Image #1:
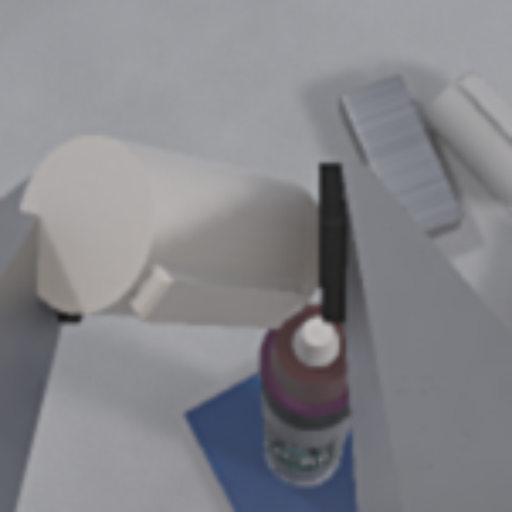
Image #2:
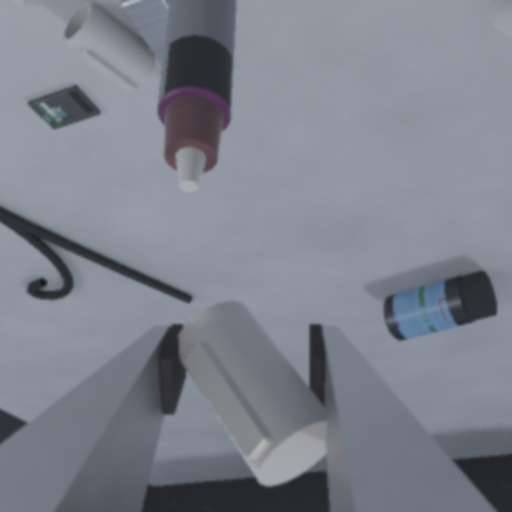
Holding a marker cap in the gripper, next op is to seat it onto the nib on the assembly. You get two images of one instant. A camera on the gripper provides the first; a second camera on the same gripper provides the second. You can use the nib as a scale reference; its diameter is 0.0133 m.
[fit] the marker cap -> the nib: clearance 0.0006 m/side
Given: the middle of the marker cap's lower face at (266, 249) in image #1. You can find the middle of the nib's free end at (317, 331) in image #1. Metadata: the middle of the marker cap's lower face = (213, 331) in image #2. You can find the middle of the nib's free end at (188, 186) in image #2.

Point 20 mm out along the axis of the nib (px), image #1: (322, 297)
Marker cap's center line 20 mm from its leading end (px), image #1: (158, 234)
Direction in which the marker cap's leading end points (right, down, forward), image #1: [0.53, 0.15, 0.83]
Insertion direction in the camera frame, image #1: [0.00, 0.35, 0.94]
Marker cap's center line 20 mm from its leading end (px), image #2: (265, 406)
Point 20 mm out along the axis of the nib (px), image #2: (182, 265)
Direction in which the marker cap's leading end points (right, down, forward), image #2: [-0.53, -0.66, 0.52]
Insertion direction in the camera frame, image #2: [0.00, -0.88, 0.47]
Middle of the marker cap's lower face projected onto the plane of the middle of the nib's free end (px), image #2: (220, 192)
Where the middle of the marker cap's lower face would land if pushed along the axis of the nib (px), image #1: (269, 315)
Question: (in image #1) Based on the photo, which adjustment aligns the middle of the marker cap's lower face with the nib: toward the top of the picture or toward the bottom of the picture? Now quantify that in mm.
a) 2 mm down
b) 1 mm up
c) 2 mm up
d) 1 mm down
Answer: a
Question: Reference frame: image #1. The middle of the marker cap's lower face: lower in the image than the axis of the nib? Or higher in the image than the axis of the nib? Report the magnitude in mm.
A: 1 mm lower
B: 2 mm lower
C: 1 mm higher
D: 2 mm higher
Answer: D
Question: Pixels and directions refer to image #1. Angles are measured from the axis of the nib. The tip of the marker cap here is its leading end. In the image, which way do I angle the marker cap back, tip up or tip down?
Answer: Tip down
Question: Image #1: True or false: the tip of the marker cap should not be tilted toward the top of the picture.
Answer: True
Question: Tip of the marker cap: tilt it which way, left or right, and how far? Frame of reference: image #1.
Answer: 32.3° to the left
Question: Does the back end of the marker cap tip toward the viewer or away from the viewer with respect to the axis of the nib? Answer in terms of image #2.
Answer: Toward
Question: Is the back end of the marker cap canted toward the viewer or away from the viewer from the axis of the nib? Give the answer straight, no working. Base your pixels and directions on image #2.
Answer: Toward
